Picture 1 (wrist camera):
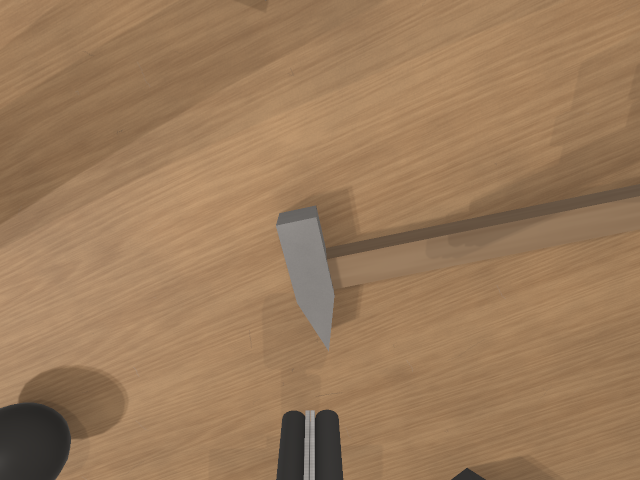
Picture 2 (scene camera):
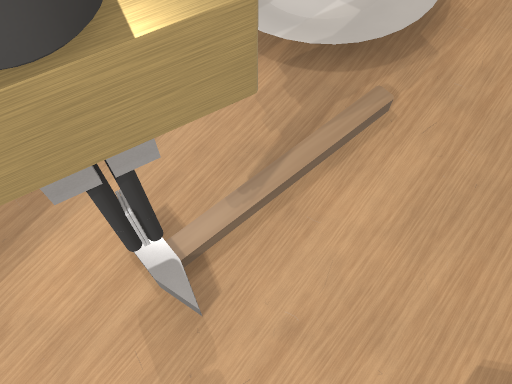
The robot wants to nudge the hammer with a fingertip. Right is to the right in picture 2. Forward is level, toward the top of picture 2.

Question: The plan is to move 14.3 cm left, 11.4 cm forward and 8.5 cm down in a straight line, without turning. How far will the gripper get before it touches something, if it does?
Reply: All the way
